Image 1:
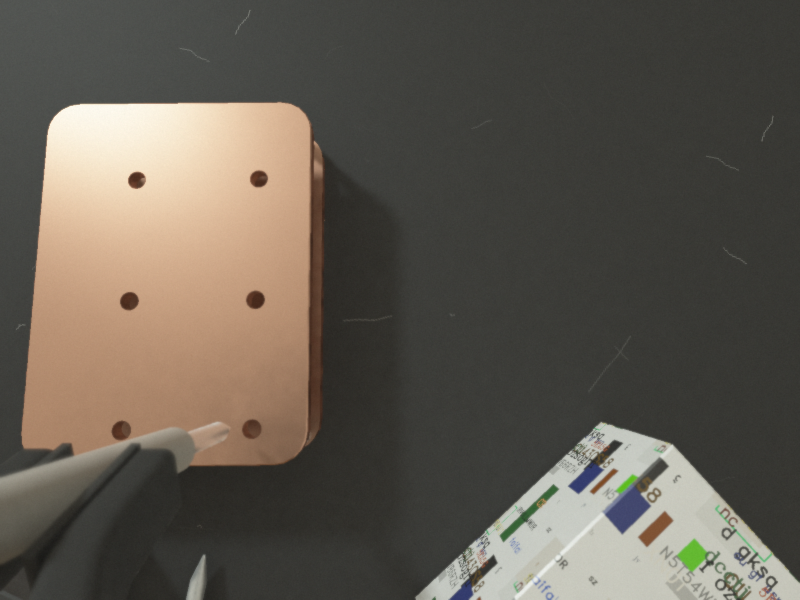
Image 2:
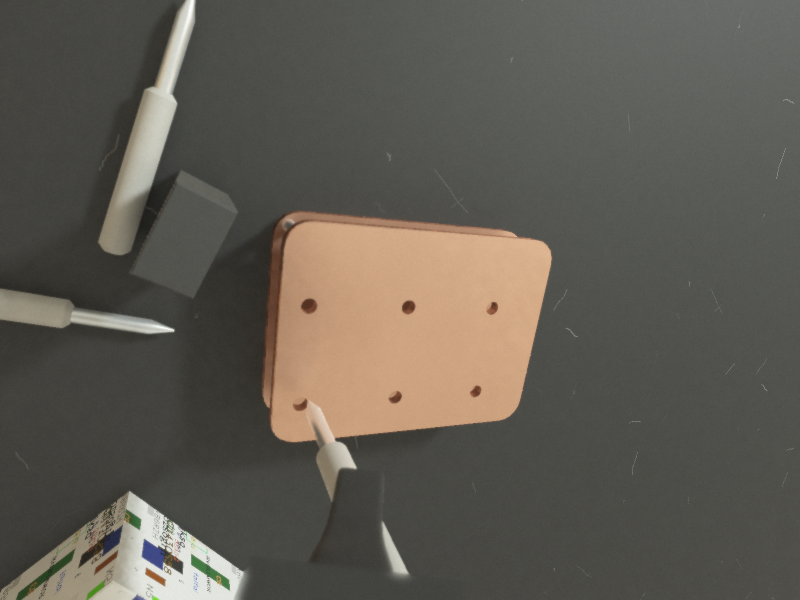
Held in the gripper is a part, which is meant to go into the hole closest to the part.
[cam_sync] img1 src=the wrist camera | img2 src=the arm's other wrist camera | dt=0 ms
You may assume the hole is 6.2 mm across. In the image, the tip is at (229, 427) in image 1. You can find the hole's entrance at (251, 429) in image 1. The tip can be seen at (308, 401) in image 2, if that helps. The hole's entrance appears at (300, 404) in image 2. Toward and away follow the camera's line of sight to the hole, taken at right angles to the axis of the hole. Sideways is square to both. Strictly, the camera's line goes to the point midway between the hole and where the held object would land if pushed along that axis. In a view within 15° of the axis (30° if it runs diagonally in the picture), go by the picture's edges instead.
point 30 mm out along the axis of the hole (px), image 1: (214, 446)
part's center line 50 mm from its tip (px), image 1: (137, 464)
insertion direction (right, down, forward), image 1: [0.00, 0.13, 0.99]
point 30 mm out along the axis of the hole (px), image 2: (317, 447)
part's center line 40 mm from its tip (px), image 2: (335, 464)
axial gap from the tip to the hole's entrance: 6.8 mm
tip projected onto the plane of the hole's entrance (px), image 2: (305, 393)
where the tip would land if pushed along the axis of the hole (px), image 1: (236, 424)

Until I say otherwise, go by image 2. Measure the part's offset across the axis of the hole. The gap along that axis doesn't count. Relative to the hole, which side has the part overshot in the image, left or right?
Right

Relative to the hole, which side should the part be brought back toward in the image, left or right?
Left

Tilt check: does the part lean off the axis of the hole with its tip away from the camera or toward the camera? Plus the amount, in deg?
0°

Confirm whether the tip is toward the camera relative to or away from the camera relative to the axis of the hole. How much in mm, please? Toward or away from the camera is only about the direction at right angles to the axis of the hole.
toward, 3.8 mm

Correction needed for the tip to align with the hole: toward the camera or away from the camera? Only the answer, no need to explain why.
away

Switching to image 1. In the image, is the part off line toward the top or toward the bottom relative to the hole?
Toward the top
